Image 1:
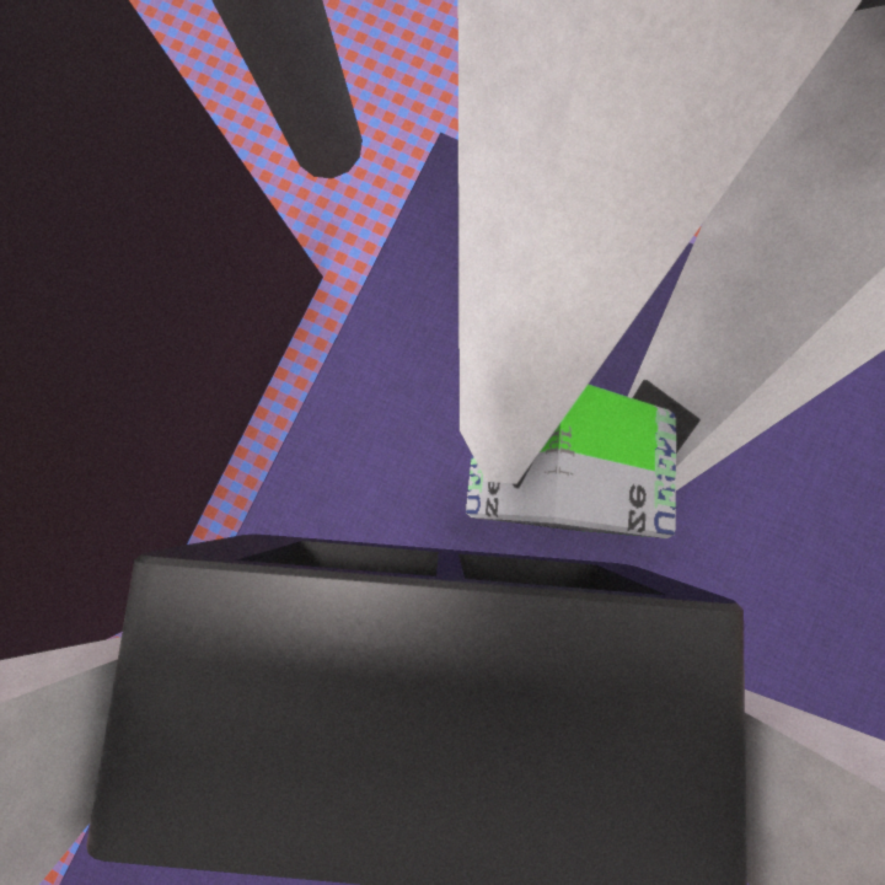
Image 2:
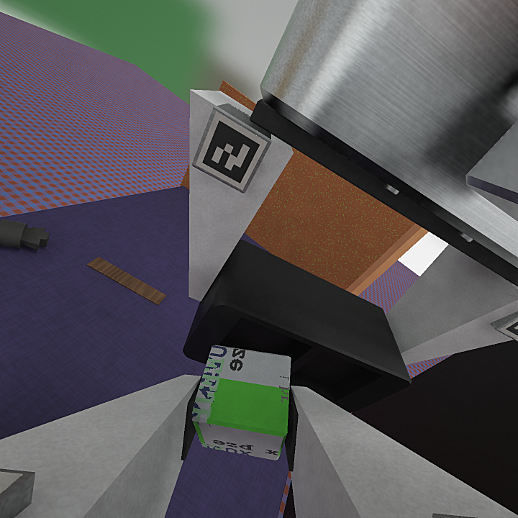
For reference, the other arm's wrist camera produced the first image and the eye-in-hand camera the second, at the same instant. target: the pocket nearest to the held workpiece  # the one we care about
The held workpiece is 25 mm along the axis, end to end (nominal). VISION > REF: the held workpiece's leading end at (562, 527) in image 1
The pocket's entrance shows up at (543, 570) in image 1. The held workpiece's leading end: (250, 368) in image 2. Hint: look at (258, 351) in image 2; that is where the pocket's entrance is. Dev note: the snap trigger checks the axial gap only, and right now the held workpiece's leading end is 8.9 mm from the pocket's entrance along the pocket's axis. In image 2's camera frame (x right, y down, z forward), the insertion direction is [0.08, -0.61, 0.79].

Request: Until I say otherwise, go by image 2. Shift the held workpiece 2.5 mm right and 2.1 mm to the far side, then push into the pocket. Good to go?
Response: Not yet. Tilt the held workpiece's tail end 3° right and 2° to the near side, pivoting on its leading end. Twist it 26° clockwise, as seen from its tail end. Then make that move, and push it straight in.
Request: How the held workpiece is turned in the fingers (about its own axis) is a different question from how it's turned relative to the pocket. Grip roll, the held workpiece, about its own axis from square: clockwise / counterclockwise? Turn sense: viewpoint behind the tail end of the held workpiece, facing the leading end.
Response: counterclockwise
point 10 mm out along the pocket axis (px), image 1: (545, 520)
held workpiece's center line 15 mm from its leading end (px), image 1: (566, 454)
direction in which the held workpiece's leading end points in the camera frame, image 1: [-0.11, 0.98, -0.19]
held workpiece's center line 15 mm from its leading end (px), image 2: (243, 409)
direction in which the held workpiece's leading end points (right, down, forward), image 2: [0.14, -0.63, 0.76]
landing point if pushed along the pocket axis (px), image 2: (253, 348)
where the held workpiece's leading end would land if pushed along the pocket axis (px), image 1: (560, 572)
